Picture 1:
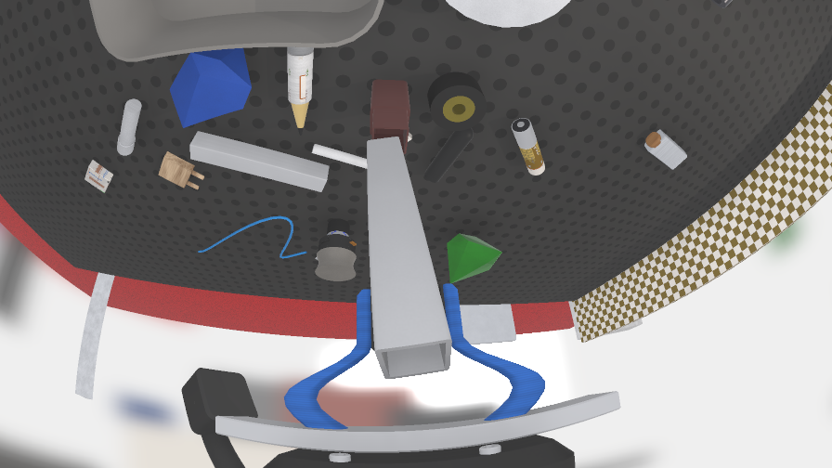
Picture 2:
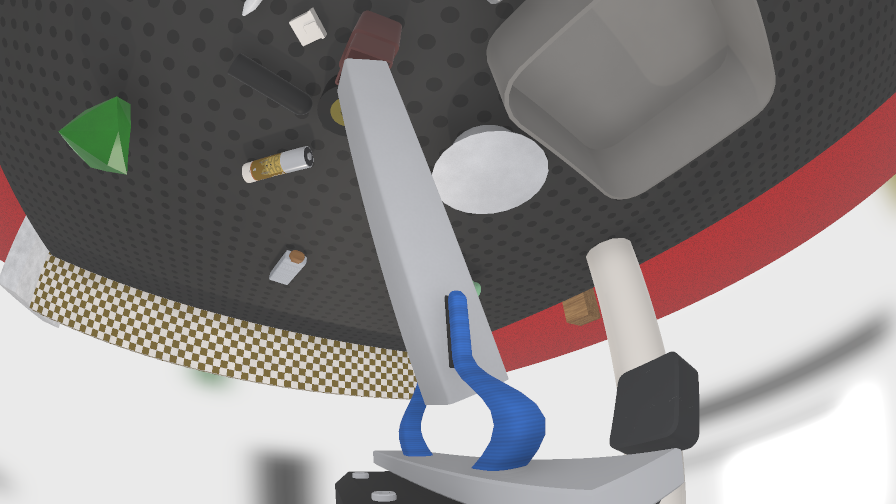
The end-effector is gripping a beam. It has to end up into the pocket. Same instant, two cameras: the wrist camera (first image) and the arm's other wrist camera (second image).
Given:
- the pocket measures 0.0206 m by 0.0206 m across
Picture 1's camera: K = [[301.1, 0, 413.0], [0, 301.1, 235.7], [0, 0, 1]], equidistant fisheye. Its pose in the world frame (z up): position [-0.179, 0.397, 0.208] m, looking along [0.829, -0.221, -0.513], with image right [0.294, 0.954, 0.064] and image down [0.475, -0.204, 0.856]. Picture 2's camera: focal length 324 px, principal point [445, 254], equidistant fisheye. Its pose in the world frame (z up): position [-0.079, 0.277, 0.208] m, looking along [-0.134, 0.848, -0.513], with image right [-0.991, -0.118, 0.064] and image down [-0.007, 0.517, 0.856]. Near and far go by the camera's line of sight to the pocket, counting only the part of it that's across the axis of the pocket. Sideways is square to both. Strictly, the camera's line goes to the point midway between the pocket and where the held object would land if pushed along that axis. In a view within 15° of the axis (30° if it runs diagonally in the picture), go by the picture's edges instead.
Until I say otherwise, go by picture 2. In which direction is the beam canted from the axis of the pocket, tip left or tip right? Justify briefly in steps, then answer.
Tip at [361, 76]
50 mm back along its center line: [385, 155]
If it were straight, that would be at [344, 143]
The difference has a component of 44.2 px right
At about 2.74 px/mm, that's 44.2 / 2.74 = 16.1 mm
Its back end leans asin(16.1 / 50) = 19° that way, so its tip points left
=> Left
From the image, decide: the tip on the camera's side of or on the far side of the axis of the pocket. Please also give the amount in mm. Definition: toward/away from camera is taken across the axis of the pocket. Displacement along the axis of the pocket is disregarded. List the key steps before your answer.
Picture 2: tip at [361, 76], pocket at [363, 72]
Picture 1: tip at [384, 152], pocket at [389, 141]
Let g be the gap along the axis, d the offset away from picture 2's camera, and s the offset to the right in picture 2
s ≈ -0.1 mm
In picture 2 it looks 2.1 mm out along the axis: 0.47 g + 0.88 d = 2.1
In picture 1 it looks 7.3 mm out along the axis: 0.65 g - 0.05 d - 0.76 s = 7.3
Solving: g = 10.9 mm, d = -3.4 mm
=> Camera's side, 3.4 mm
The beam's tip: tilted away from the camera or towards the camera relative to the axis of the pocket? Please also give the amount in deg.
Towards, 5°
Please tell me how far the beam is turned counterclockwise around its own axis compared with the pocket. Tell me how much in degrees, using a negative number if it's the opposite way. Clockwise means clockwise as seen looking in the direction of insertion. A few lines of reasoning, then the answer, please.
Across its tip, its midline runs from [340, 76] to [381, 78]
Matched to the pocket, that would run from [341, 73] to [380, 80]
So it's rolled about 8° counterclockwise
=> 8
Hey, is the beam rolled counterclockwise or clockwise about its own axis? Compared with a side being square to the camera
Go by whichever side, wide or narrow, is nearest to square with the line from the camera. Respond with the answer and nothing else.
Clockwise
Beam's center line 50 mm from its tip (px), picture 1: [390, 194]
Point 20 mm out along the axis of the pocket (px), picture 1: [390, 162]
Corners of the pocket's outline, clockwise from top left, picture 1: [374, 128], [407, 129], [404, 153], [373, 152]
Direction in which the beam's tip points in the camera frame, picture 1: [-0.14, -0.64, 0.76]
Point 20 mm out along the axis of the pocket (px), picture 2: [357, 92]
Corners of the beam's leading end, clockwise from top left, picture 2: [344, 58], [387, 61], [376, 93], [336, 92]
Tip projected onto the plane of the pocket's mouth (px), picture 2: [364, 67]
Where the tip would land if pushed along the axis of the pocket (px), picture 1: [384, 141]
